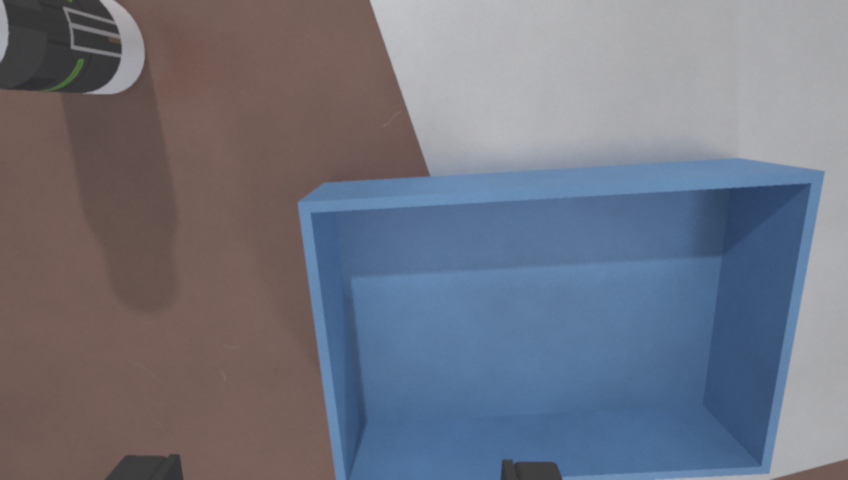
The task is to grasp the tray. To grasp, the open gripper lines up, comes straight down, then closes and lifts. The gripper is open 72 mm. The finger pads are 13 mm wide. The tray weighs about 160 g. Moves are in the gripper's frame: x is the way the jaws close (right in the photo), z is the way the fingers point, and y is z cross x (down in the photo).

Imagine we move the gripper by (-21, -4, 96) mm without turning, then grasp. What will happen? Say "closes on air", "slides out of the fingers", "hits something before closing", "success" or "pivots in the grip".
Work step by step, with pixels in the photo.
Open fingertips: (247, 293) and (415, 296)
Their height above the table: 22 mm
Way in: clear.
The fingers overlap it by 23 mm from their tips.
Width at the pads: 4 mm
Once gripped, the pads press on it head-on.
Weight: about 160 g
Center of mass: (536, 317), 93 mm horizontally from the middle of where it's gripped
The pads can hold that.
Answer: success

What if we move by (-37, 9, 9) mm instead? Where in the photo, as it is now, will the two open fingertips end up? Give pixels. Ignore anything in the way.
(60, 474) and (347, 478)
